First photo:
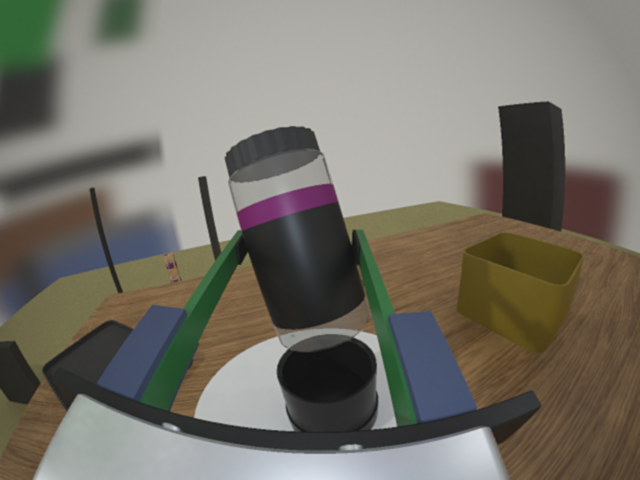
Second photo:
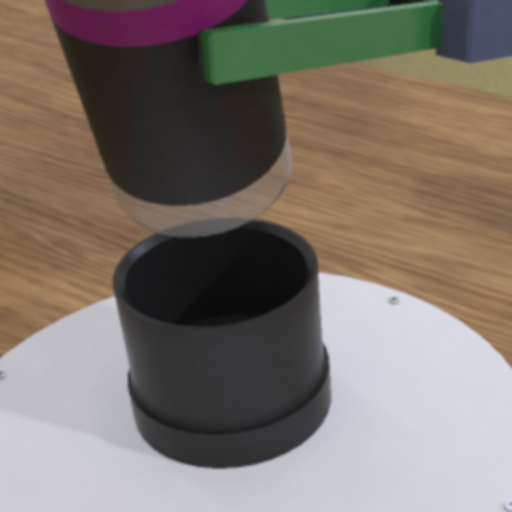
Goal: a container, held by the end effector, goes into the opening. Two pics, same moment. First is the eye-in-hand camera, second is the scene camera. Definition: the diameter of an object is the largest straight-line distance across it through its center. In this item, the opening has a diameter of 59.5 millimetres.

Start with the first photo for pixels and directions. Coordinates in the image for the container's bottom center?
(325,328)
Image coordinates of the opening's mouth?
(326,364)
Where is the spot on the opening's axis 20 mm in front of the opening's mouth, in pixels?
(322,341)
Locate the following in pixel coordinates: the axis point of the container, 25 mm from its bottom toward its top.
(312,289)
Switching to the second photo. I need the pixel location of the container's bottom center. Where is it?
(204,176)
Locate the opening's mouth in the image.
(215,268)
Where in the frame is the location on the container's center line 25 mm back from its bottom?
(187,111)
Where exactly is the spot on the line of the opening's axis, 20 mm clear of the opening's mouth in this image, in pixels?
(208,214)
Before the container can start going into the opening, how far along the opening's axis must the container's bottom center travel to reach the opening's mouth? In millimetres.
31.7 mm
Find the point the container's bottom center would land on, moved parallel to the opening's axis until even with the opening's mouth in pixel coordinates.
(215,263)
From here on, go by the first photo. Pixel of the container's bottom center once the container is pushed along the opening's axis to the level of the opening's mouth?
(330,365)
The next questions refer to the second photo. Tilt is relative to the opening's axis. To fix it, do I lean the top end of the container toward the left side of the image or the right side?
Right side
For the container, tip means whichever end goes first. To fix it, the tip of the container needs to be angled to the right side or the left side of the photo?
It needs to be angled to the left side.
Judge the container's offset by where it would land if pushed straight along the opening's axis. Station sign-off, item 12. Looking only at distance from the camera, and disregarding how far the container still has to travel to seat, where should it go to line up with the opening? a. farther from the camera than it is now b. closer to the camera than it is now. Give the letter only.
b
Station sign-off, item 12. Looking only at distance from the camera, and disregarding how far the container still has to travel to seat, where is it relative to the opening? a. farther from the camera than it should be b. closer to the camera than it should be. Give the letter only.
a
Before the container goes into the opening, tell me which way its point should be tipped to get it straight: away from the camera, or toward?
Toward
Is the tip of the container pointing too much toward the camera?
No
